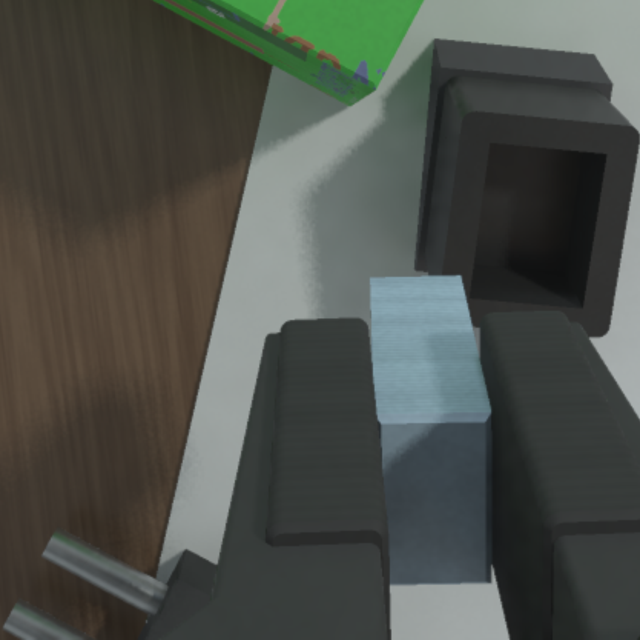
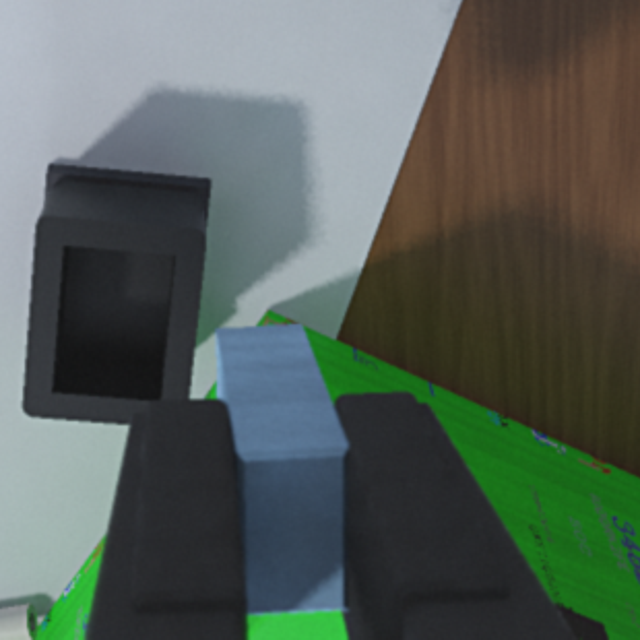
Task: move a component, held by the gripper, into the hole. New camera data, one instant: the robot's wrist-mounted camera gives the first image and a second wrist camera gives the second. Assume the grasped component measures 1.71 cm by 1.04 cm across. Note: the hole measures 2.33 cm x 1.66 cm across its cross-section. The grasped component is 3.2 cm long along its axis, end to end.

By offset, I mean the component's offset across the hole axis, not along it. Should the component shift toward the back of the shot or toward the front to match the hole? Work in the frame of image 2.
Toward the back

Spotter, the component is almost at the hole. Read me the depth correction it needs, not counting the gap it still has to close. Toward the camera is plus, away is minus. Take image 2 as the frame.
-2.8 mm

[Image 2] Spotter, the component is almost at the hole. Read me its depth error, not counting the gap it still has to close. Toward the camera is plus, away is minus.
+2.8 mm

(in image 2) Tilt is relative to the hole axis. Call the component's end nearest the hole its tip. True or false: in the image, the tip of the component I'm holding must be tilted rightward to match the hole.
True

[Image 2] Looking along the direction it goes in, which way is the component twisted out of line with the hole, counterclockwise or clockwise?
It's twisted 7° counterclockwise out of line.

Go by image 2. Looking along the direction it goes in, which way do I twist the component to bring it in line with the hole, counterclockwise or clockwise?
Twist it 7° clockwise.

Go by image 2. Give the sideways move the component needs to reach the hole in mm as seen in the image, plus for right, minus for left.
-19.5 mm
